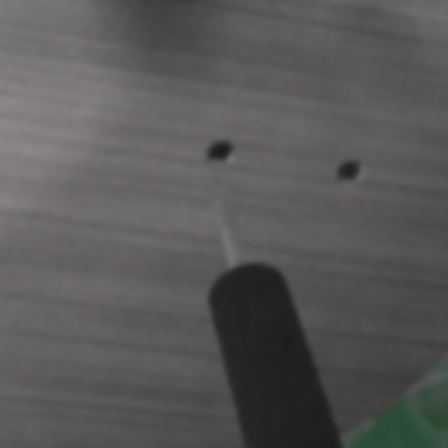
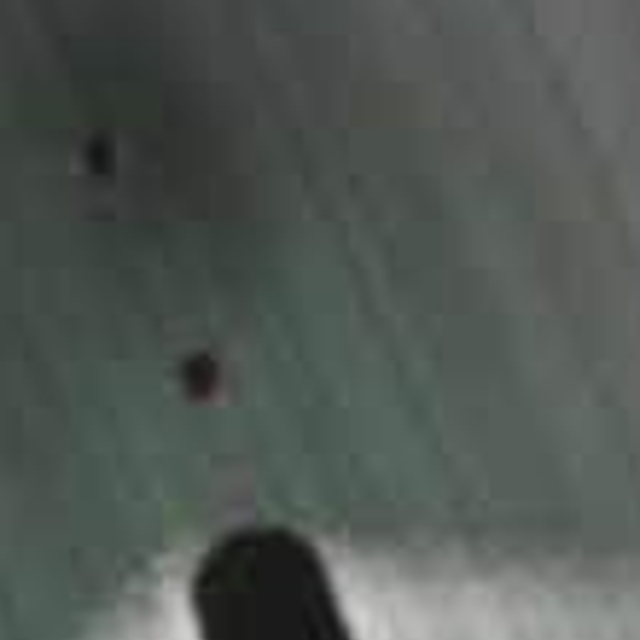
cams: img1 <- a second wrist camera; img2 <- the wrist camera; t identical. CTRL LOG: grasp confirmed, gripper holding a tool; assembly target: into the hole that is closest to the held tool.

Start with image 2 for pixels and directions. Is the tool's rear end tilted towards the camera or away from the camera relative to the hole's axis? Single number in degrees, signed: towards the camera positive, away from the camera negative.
+0.5
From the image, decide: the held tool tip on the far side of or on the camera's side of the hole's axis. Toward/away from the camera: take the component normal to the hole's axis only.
Far side
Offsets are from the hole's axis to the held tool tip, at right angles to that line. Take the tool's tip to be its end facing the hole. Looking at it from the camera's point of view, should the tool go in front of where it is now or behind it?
front
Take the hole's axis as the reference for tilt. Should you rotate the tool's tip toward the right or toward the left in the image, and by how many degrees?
Toward the right, 2.0°
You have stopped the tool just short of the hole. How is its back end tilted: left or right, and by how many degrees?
Right, 2.0°
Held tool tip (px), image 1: [212, 176]
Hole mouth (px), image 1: [221, 153]
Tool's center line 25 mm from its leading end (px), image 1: [278, 395]
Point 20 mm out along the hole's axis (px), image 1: [272, 300]
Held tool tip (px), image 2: [215, 453]
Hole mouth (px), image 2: [200, 375]
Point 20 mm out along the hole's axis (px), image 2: [244, 556]
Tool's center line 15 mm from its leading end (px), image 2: [260, 595]
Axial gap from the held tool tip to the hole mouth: 5 mm
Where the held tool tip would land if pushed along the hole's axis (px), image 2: [205, 413]
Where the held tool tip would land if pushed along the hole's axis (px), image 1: [202, 145]
